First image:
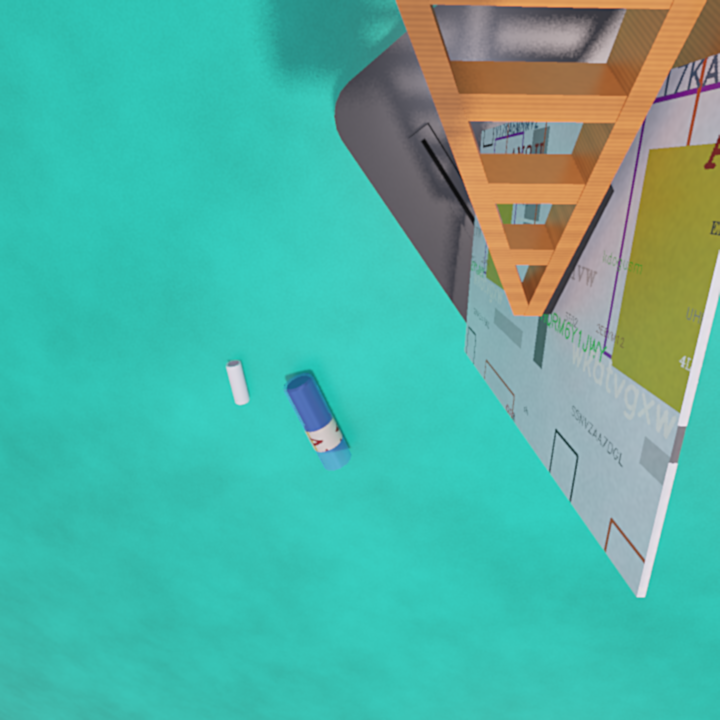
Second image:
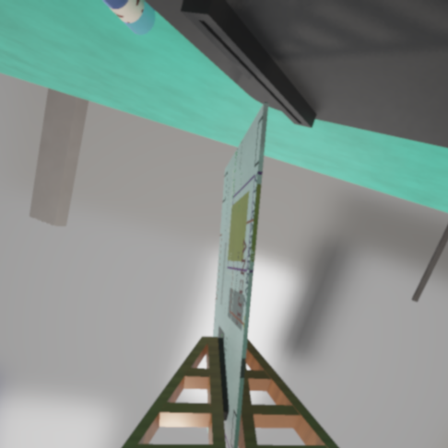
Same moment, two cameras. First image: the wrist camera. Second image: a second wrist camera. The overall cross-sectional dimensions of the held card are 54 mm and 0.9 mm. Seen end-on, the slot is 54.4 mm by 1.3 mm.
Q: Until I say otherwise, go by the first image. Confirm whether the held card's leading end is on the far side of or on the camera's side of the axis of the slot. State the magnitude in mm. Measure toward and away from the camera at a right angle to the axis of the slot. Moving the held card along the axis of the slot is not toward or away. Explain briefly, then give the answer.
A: The first image: tip at (474, 248), slot at (478, 227)
The second image: tip at (240, 144), slot at (263, 85)
Let g be the gap along the axis, d the offset away from the first image's camera, and s the offset to the right in the first image
s ≈ -1.3 mm
In the first image it looks 4.9 mm out along the axis: 0.27 g + 0.96 d + 0.02 s = 4.9
In the second image it looks 13.3 mm out along the axis: 0.97 g + 0.24 d - 0.01 s = 13.3
Solving: g = 13.4 mm, d = 1.4 mm
Answer: 1.4 mm to the far side
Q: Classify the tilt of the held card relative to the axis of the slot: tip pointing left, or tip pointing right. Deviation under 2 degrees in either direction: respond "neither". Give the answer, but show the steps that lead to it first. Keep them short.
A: Tip at (474, 248)
50 mm back along its center line: (550, 290)
If it were straight, that would be at (477, 340)
The difference has a component of 74.2 px right
At about 6.38 px/mm, that's 74.2 / 6.38 = 11.6 mm
Its back end leans asin(11.6 / 50) = 13° that way, so its tip points left
Answer: Left
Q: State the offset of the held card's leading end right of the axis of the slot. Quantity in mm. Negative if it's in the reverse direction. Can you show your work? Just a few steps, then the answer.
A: Tip at (474, 248), slot at (478, 227)
Gap along the axis ≈ 13.4 mm
Pushed straight in, it lands at (473, 233)
Its miss has a component of 4.9 px left
Scale that way ≈ 3.79 px/mm
Offset = 4.9 / 3.79 = 1.3 mm
Answer: -1.3
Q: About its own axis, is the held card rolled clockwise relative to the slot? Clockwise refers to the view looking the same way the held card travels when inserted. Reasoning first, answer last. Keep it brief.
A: Across its tip, its midline runs from (466, 346) to (483, 137)
Matched to the slot, that would run from (524, 327) to (417, 160)
So it's rolled about 36° clockwise
Answer: Yes
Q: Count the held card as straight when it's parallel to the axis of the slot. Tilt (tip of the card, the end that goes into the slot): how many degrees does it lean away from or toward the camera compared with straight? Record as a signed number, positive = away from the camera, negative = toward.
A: 8°
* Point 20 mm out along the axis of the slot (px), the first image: (479, 250)
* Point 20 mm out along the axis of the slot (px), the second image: (237, 173)
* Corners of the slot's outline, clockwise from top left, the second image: (201, 23), (207, 24), (301, 123), (297, 122)
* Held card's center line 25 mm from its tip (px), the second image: (232, 246)
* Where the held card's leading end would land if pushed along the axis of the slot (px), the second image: (258, 85)
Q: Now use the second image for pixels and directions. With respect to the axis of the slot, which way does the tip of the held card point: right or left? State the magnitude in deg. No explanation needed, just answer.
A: 13 degrees left
